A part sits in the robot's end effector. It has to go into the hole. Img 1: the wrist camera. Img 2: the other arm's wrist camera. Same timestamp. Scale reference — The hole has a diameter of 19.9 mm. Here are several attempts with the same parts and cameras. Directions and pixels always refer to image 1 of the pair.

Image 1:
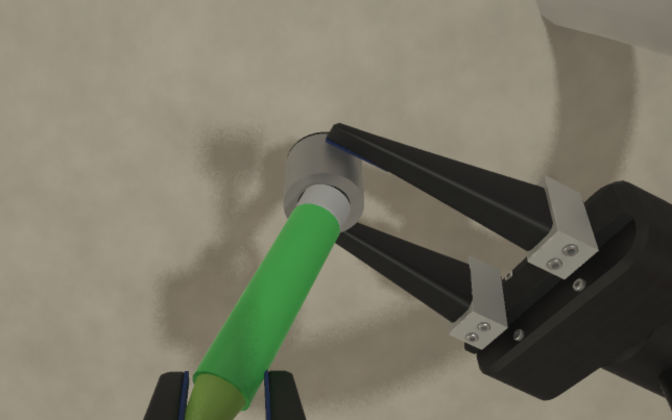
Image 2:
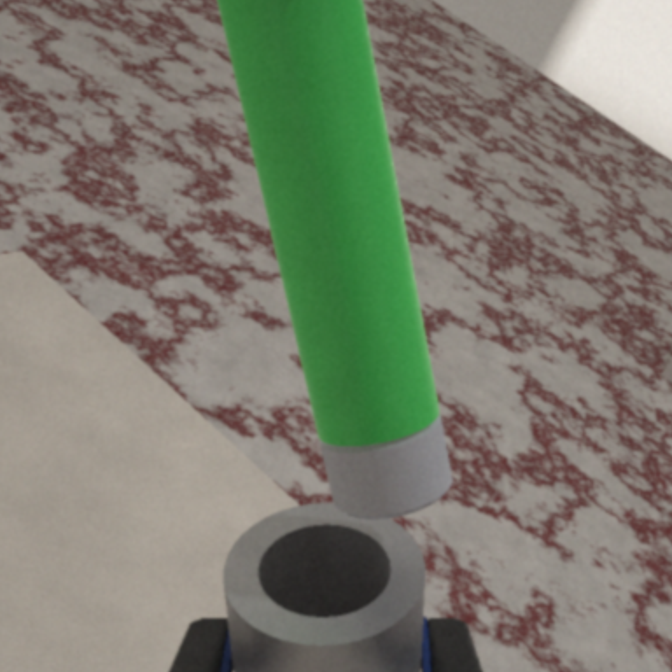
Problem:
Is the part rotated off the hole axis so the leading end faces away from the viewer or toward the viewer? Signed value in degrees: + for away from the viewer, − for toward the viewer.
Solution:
-3

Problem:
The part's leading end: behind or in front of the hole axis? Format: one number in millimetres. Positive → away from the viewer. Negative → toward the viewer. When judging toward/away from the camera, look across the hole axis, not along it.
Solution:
-11

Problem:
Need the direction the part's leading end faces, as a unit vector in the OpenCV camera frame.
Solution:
[0.43, -0.68, 0.59]

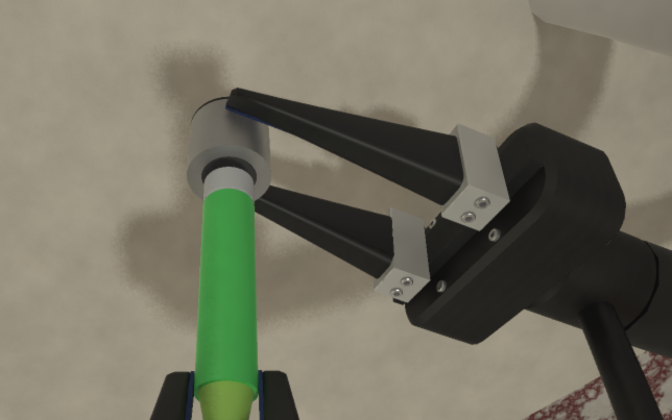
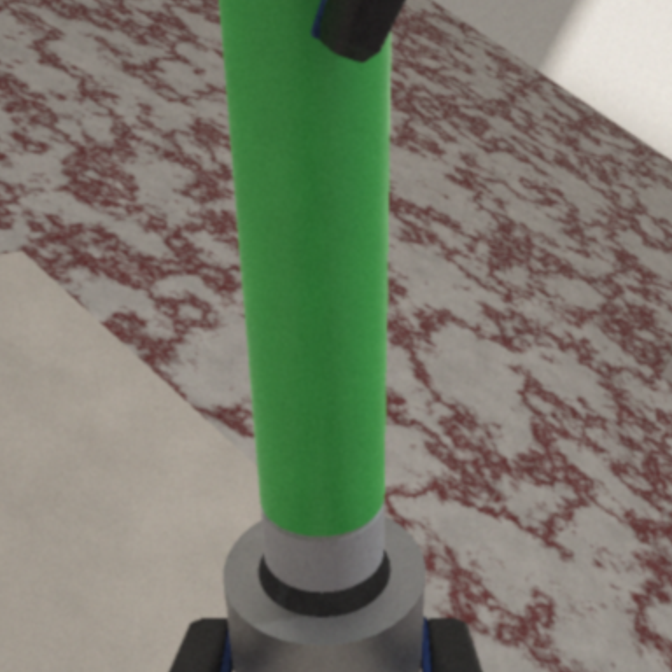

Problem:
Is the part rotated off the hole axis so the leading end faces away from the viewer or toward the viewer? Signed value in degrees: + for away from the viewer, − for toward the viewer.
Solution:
0

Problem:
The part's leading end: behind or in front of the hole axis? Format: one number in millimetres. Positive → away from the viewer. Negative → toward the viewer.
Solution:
0

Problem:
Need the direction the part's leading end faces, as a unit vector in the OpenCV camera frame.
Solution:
[-0.01, -0.78, 0.63]

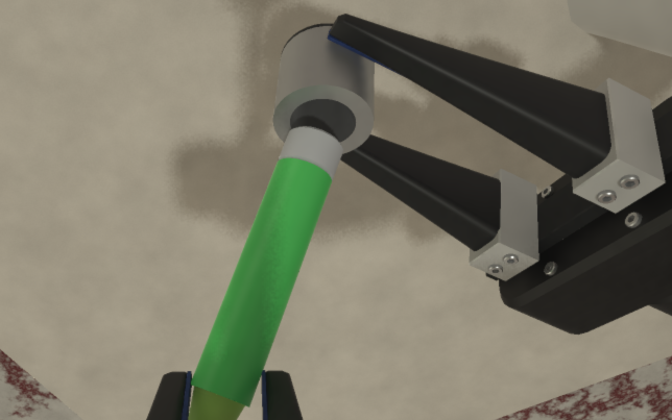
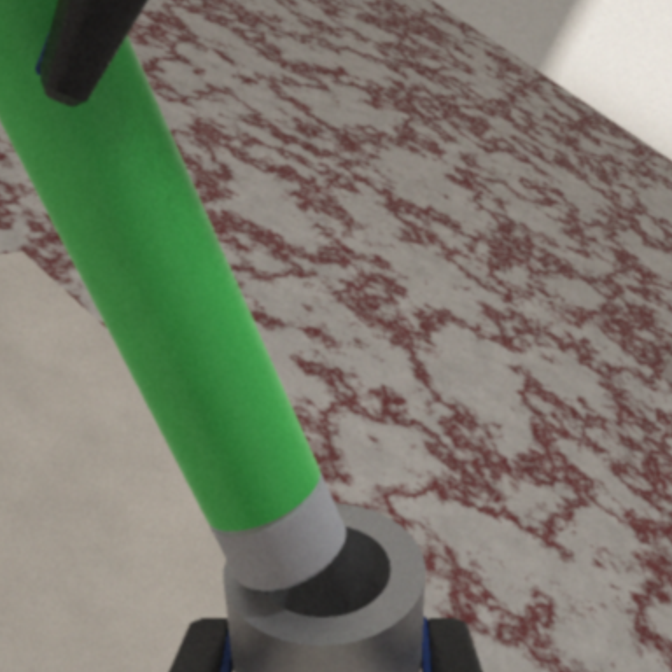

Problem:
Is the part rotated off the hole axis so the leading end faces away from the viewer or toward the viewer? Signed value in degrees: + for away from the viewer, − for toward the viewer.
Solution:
-15

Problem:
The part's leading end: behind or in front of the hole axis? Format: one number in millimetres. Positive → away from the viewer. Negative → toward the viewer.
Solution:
4

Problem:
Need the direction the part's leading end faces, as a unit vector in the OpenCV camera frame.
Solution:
[0.35, -0.91, 0.23]

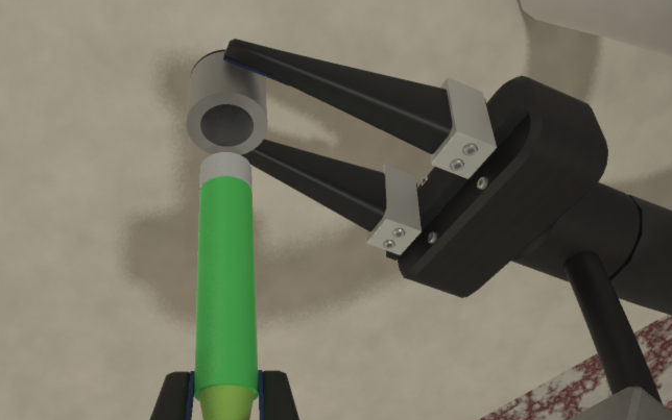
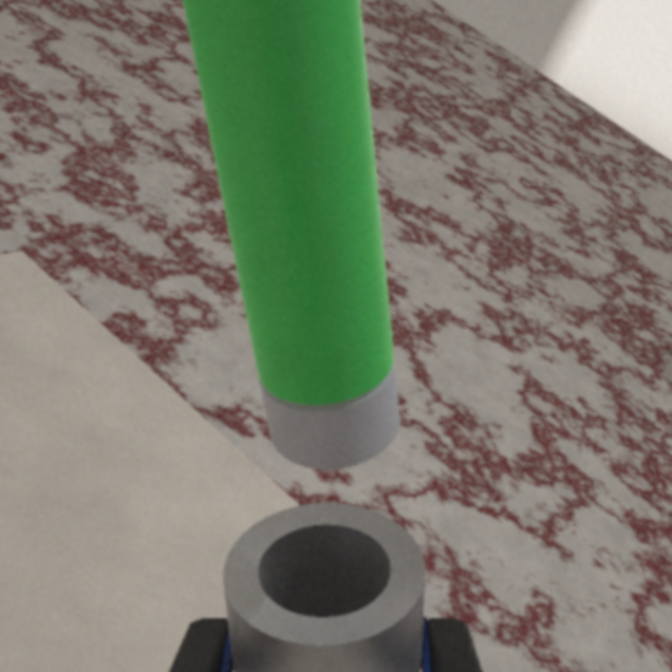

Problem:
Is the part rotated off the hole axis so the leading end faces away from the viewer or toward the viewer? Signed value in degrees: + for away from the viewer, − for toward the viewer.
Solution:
-6

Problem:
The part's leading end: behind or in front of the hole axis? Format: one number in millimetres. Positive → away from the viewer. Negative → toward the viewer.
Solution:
-2

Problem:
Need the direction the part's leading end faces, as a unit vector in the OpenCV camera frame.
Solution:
[-0.02, -0.84, 0.54]
